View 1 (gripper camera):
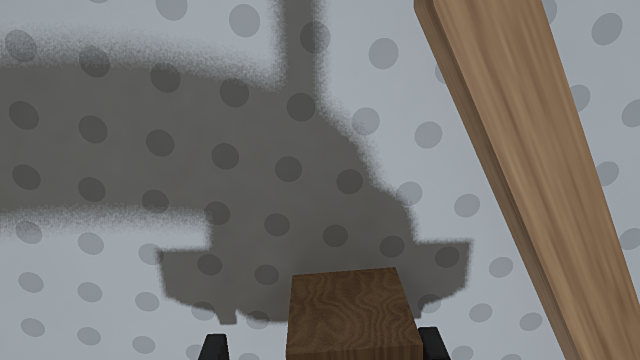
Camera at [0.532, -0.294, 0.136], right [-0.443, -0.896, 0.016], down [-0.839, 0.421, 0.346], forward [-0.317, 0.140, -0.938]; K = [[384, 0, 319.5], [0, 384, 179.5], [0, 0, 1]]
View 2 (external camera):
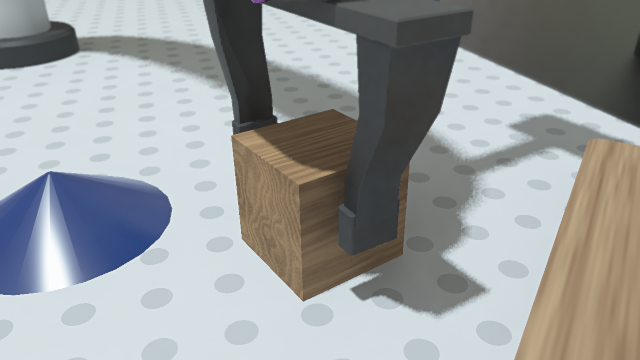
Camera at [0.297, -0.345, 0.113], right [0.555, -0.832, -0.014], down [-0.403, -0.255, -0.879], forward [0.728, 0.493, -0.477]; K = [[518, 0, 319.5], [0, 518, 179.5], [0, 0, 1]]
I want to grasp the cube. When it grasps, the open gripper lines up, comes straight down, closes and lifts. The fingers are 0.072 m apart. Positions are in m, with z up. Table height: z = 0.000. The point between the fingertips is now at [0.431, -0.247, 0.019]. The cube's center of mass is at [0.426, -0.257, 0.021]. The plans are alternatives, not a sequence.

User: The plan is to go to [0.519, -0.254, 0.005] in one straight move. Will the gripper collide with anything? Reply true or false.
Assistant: true

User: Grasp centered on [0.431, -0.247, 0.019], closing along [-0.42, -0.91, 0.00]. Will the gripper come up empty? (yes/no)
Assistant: no

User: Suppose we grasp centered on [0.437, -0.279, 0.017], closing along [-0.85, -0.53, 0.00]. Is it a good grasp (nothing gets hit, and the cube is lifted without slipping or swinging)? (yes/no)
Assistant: no

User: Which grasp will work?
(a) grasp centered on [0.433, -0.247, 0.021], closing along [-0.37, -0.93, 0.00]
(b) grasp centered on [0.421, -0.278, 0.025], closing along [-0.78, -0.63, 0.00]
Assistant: (a)

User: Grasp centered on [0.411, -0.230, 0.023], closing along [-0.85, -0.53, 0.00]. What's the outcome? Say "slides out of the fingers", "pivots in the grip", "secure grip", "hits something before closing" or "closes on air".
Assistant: slides out of the fingers

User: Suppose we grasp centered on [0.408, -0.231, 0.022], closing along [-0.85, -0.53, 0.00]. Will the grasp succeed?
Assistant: No.

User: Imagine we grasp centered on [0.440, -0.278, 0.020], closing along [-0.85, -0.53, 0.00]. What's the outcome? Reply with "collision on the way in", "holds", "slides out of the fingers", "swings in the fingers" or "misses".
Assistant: slides out of the fingers

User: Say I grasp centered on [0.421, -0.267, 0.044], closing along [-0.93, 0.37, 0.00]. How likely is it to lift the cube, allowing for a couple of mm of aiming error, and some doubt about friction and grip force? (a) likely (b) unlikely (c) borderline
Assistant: c

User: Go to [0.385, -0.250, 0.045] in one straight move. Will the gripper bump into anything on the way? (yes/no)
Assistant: no

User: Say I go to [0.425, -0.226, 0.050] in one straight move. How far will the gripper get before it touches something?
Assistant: About 0.007 m

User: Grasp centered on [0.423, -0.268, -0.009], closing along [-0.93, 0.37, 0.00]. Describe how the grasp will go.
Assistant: A finger hits the table on the way in.
